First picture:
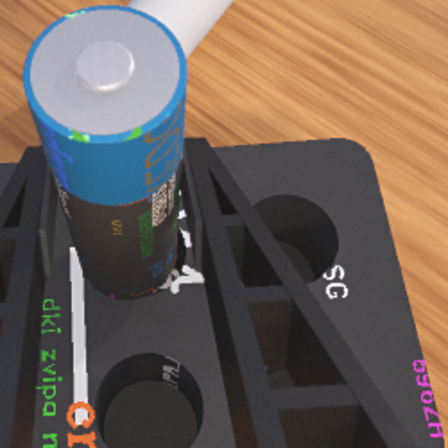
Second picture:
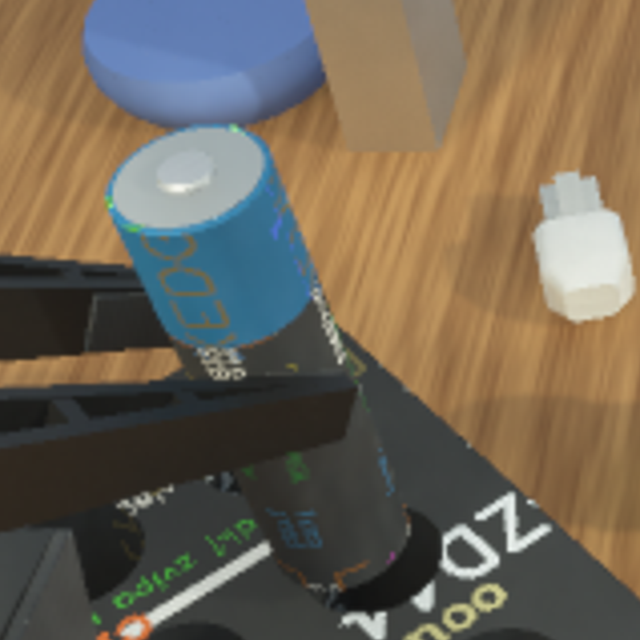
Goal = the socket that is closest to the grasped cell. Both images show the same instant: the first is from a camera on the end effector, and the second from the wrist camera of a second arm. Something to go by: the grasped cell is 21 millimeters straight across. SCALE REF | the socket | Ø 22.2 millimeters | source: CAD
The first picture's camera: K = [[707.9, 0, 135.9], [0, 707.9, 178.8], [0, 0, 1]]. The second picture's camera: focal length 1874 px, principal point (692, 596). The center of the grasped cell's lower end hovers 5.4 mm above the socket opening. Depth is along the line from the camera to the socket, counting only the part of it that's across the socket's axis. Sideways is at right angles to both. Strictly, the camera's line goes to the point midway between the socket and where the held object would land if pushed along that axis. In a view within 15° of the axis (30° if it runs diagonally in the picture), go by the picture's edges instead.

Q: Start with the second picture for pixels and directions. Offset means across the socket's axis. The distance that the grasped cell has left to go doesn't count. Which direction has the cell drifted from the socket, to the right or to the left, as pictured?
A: It has drifted to the left.
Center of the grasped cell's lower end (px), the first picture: (127, 253)
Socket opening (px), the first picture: (136, 250)
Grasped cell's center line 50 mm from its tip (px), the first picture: (114, 143)
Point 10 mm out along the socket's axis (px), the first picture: (135, 232)
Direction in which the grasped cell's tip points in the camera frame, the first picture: [0.03, 0.43, 0.90]
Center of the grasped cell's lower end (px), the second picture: (342, 538)
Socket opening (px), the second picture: (372, 558)
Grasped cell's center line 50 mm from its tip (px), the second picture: (239, 296)
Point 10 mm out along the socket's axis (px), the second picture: (357, 515)
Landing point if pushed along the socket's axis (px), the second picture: (350, 560)
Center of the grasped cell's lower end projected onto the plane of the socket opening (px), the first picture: (128, 262)
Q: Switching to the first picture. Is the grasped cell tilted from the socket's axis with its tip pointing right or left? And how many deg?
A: Right, 0.3°
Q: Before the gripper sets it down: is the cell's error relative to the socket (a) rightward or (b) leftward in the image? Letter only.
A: b
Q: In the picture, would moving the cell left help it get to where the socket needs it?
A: No
